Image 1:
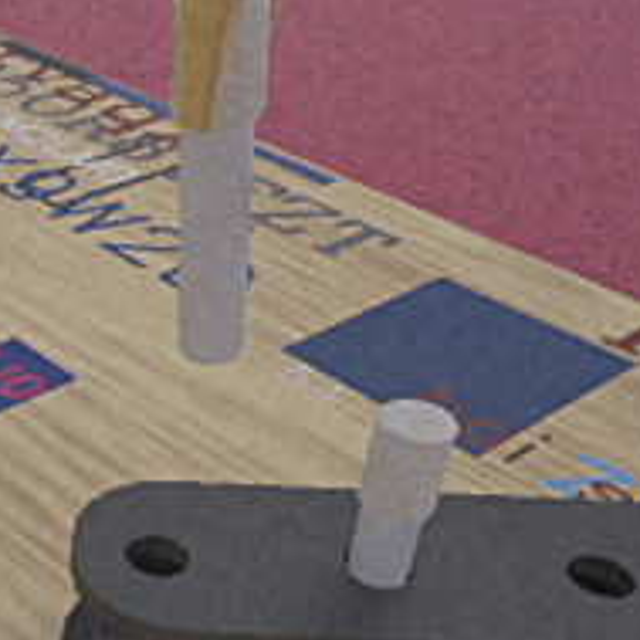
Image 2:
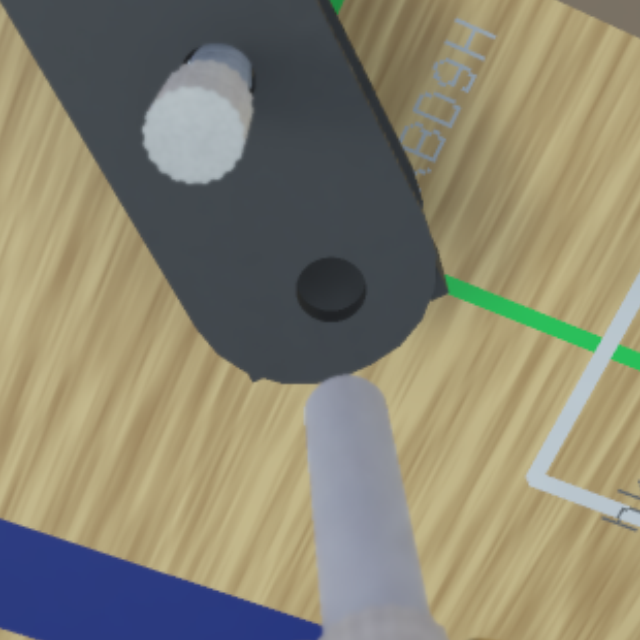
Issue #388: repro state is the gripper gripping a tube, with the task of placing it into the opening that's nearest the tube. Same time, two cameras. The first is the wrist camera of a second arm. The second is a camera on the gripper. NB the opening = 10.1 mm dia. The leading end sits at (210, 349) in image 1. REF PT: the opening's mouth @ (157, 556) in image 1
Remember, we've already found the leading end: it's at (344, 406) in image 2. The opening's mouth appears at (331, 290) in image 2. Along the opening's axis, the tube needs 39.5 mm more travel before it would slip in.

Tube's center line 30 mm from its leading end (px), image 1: (216, 146)
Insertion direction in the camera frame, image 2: [-0.05, -0.32, 0.94]
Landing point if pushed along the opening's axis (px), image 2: (340, 267)
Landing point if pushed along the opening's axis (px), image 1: (175, 568)
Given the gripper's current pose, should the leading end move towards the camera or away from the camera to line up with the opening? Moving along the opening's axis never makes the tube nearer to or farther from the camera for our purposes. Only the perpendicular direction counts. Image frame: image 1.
Away
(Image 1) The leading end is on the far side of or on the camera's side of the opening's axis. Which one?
Camera's side
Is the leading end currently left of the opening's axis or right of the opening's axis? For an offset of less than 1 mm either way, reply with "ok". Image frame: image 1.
Right
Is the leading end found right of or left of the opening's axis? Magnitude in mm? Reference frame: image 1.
Right, 3.0 mm
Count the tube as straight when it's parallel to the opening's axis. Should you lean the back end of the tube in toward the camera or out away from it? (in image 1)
away
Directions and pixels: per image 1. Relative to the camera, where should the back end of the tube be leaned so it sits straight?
Away from the camera
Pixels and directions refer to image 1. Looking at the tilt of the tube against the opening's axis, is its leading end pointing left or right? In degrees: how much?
Right, 6°
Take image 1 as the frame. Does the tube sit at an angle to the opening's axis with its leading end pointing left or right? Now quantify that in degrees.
Right, 6°
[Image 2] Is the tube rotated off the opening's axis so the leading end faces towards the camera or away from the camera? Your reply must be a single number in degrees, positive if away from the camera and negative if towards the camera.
-5
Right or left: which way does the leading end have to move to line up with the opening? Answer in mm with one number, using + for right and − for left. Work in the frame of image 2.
-1.4
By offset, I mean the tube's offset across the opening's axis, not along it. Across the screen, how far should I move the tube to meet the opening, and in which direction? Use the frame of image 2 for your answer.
1.4 mm to the left
